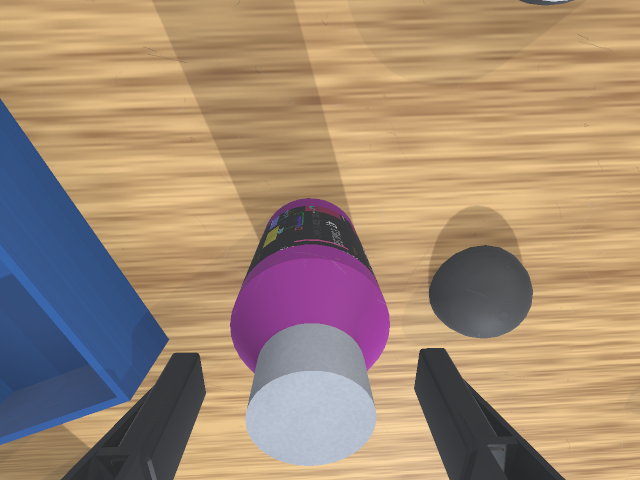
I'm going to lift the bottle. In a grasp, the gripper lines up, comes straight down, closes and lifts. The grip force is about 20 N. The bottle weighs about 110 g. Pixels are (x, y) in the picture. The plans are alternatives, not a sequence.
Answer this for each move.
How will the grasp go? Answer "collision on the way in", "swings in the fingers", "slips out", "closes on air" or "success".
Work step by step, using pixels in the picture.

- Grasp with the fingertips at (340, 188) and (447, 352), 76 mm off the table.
Way in: clear.
Between the pads: nothing. They close 4 mm to the side of it.
Answer: closes on air

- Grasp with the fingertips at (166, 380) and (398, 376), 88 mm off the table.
Way in: clear.
The fingers overlap it by 15 mm from their tips.
Width at the pads: 28 mm
Once gripped, the pads press on it head-on.
Weight: about 110 g
Center of mass: (310, 285), 3 mm horizontally from the middle of where it's gripped
The pads can hold that.
Answer: success
